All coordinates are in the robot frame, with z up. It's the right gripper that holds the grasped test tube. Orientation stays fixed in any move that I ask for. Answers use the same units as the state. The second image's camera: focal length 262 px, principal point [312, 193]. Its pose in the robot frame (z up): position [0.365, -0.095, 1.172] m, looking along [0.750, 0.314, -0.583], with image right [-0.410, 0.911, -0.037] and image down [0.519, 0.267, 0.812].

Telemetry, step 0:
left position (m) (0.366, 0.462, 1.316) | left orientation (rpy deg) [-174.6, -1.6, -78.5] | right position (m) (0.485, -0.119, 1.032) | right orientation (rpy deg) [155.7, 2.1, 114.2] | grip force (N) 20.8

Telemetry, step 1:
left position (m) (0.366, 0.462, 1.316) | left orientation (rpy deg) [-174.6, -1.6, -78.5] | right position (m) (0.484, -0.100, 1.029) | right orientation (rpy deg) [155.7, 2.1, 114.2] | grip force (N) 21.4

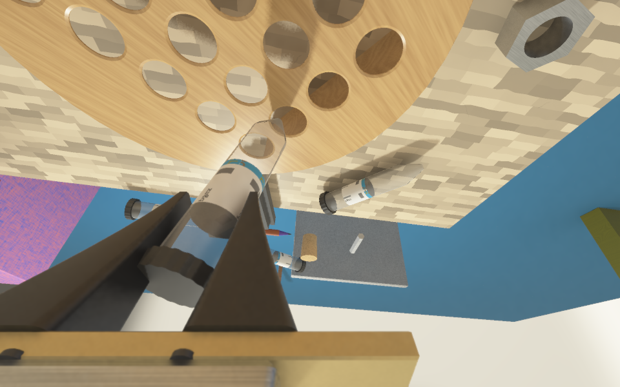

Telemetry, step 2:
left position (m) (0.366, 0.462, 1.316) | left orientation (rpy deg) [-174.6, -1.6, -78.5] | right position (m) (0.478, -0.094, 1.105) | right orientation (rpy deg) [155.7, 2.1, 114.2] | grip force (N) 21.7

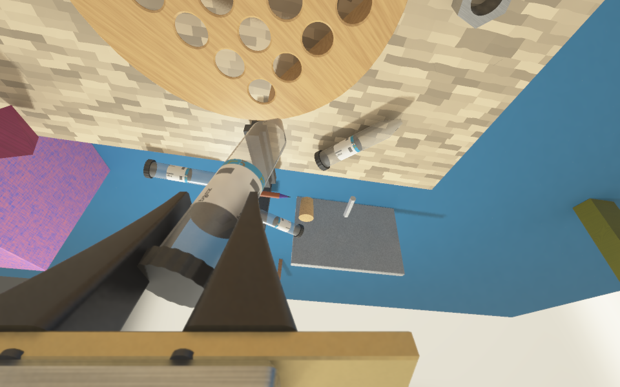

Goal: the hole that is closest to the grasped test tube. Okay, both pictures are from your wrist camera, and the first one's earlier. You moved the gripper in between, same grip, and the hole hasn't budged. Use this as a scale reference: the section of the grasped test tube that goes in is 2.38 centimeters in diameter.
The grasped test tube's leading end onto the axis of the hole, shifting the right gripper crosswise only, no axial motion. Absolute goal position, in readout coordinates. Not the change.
(0.483, -0.094, 1.105)
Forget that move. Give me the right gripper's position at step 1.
(0.484, -0.100, 1.029)
